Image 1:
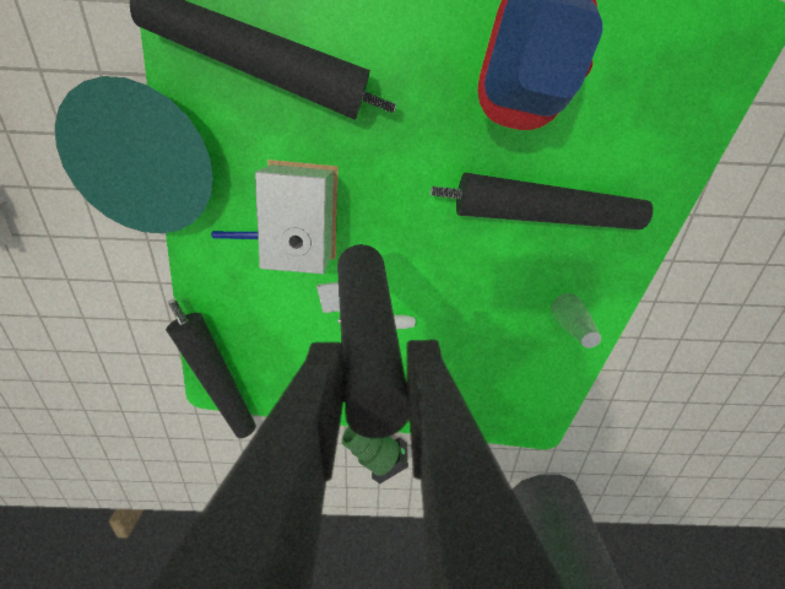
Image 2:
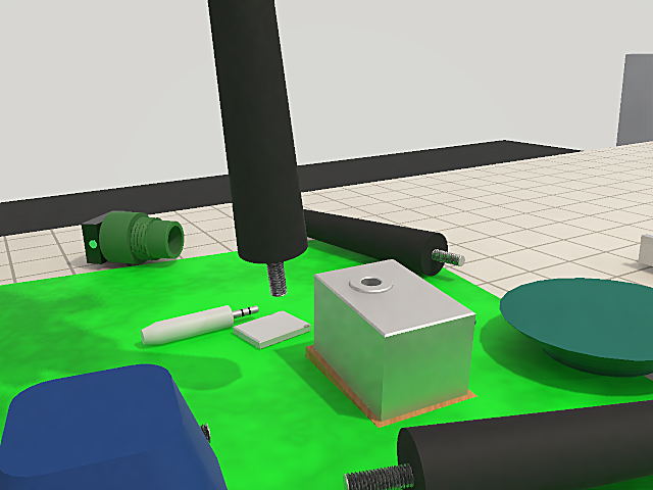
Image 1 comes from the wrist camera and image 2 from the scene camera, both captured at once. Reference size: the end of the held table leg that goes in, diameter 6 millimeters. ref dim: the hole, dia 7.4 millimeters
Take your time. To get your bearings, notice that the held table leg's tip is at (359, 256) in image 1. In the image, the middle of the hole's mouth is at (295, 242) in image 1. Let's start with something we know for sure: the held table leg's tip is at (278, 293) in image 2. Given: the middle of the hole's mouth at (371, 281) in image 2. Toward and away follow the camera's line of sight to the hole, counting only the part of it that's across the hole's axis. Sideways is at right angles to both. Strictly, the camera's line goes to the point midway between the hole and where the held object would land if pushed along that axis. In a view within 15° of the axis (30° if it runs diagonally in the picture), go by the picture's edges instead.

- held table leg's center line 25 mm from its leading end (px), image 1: (361, 272)
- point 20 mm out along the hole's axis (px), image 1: (287, 254)
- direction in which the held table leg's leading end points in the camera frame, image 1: [-0.11, -0.42, 0.90]
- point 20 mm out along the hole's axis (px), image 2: (372, 229)
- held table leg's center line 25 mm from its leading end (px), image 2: (270, 227)
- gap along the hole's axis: 0.4 mm
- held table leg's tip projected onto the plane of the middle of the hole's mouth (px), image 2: (278, 294)
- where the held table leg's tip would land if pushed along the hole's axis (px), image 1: (359, 255)

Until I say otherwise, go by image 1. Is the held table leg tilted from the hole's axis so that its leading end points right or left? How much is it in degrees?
left, 5°

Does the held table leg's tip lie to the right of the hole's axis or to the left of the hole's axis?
right

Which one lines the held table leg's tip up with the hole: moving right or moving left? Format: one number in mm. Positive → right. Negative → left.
-33.7

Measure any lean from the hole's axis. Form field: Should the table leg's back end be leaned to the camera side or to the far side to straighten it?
The back end should be leaned 3° to the far side.

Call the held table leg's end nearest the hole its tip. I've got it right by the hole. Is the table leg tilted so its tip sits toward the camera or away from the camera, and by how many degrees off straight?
Tip away from the camera, 3°

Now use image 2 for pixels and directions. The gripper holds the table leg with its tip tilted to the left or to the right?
The tip is tilted to the right.
